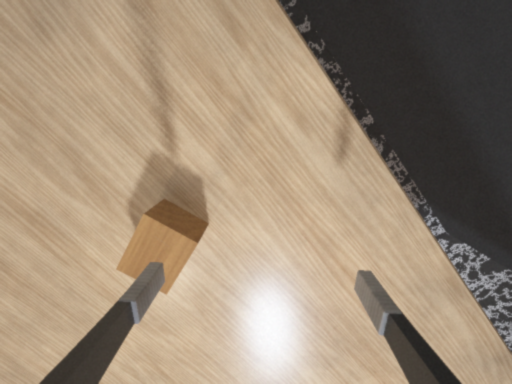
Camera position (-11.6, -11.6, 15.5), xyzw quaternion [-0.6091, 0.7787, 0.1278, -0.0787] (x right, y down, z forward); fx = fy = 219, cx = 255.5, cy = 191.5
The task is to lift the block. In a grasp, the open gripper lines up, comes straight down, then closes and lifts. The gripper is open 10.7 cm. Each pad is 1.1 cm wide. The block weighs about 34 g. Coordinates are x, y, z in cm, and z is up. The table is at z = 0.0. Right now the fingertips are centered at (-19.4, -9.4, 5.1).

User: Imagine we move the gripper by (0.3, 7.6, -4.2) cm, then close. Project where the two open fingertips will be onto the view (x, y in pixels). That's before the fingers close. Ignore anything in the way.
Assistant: (97, 252) and (233, 257)

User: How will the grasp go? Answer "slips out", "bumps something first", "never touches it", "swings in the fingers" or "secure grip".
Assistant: secure grip

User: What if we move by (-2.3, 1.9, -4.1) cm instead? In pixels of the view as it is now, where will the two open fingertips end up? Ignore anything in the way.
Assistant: (175, 267) and (312, 273)

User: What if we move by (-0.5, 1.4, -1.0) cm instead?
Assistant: (153, 271) and (325, 278)
